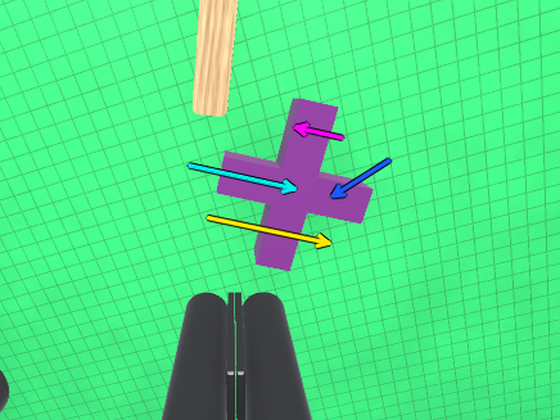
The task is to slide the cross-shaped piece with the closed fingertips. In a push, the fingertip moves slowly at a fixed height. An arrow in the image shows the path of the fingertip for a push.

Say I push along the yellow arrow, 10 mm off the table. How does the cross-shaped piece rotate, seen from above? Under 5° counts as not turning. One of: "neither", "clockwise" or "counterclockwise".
counterclockwise
